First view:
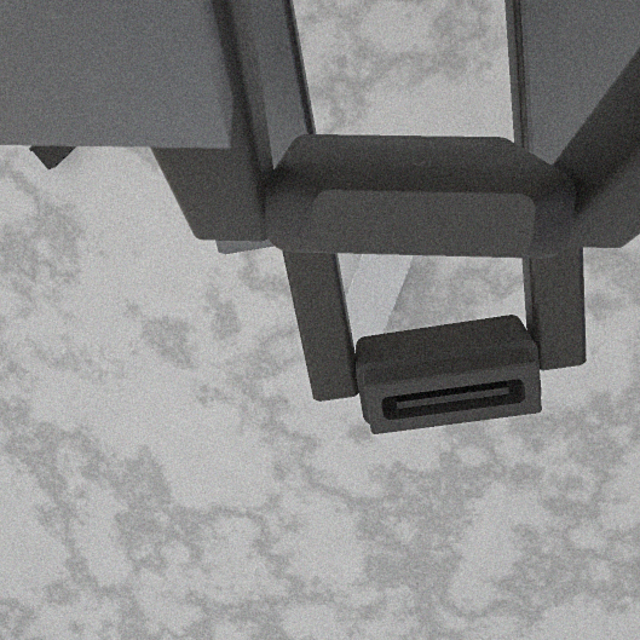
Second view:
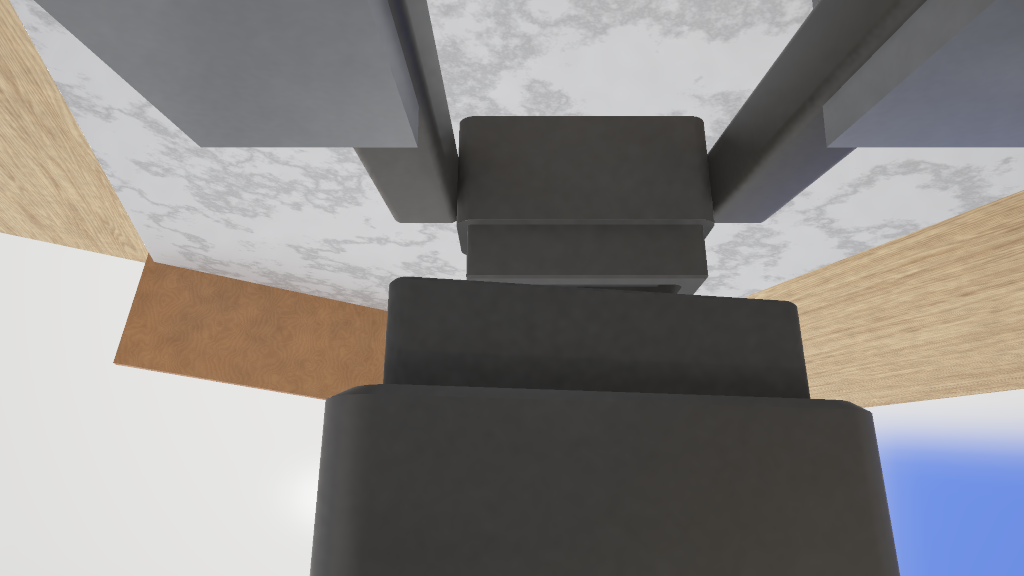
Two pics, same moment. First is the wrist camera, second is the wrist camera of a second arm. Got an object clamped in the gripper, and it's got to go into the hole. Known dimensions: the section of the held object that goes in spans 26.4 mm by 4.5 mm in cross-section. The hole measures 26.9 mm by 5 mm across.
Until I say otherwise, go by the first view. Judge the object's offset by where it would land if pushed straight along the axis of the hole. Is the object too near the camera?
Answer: Yes

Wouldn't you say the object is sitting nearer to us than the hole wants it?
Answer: Yes

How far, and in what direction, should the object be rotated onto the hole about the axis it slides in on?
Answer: 11 degrees counterclockwise

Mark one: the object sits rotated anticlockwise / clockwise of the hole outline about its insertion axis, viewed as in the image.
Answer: clockwise
